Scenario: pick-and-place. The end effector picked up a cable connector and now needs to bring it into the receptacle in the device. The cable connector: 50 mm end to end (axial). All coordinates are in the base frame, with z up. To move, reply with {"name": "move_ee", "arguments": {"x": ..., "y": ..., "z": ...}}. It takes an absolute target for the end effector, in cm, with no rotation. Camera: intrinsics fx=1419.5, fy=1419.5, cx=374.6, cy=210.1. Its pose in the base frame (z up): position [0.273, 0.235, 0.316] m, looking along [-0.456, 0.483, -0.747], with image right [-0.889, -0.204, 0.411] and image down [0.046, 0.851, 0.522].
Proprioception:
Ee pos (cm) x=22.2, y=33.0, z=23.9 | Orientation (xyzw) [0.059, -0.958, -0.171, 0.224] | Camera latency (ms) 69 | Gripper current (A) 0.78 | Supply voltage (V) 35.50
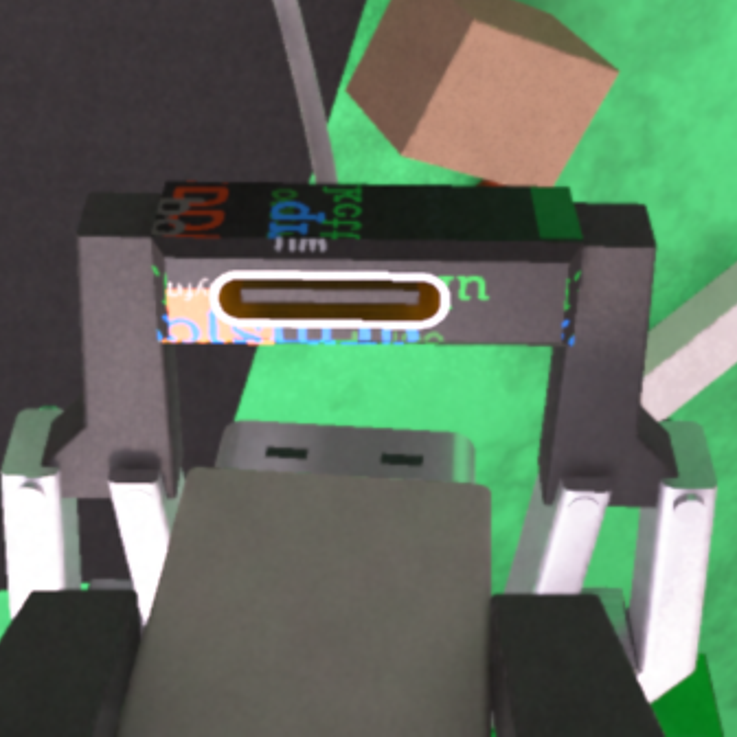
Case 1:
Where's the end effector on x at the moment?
22.2 cm
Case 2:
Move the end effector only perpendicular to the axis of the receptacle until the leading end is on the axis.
{"name": "move_ee", "arguments": {"x": 22.5, "y": 32.9, "z": 23.8}}
